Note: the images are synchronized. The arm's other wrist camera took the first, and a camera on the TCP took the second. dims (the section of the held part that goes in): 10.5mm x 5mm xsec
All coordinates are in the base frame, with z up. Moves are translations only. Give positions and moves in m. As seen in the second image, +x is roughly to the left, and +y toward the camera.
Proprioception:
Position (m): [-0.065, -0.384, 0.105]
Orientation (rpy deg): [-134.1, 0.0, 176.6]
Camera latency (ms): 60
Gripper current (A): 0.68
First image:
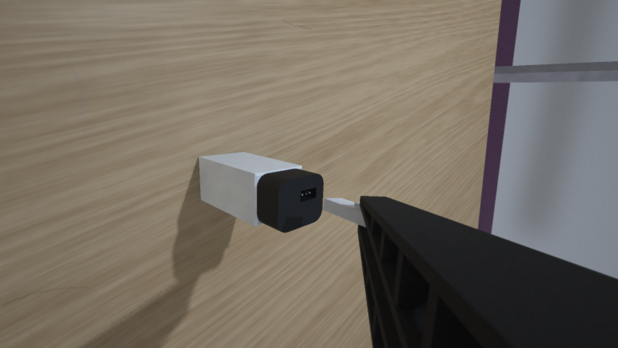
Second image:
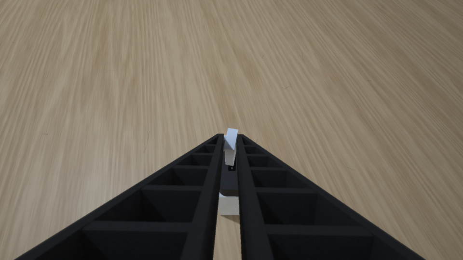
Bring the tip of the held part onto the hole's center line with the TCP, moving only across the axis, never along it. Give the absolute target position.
[-0.066, -0.388, 0.105]
